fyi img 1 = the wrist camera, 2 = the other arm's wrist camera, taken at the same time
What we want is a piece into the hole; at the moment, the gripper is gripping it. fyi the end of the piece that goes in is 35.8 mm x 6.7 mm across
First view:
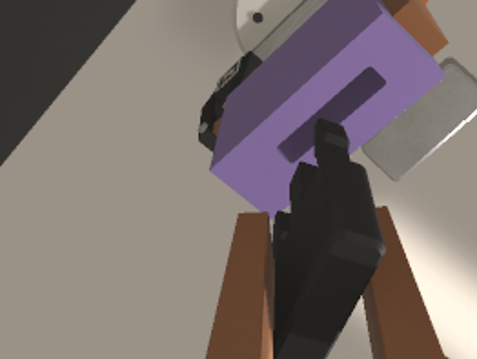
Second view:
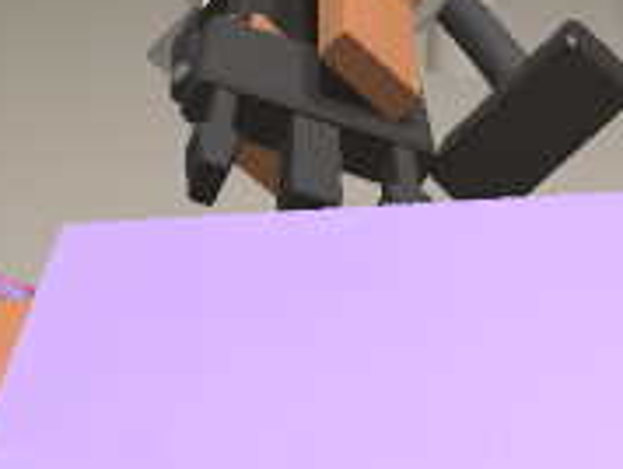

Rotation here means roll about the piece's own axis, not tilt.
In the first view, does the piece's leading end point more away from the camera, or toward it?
Away

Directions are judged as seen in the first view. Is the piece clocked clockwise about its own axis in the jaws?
Yes

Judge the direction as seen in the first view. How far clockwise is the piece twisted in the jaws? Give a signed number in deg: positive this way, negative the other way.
24

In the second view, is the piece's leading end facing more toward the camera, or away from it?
Toward
